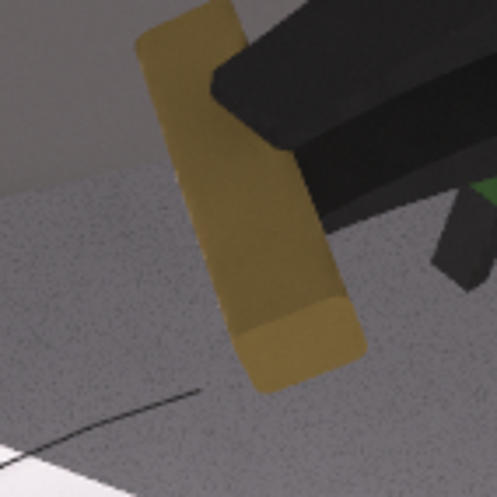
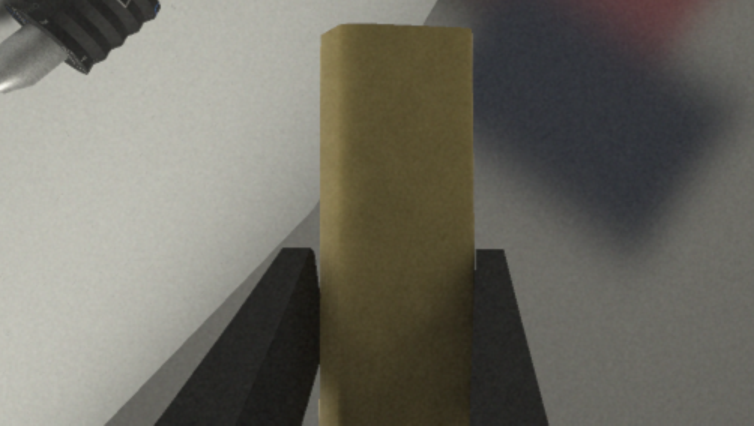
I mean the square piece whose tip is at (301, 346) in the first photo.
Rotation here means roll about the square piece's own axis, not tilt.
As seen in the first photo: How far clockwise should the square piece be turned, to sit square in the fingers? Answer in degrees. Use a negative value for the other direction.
25
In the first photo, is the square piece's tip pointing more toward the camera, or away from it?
Toward
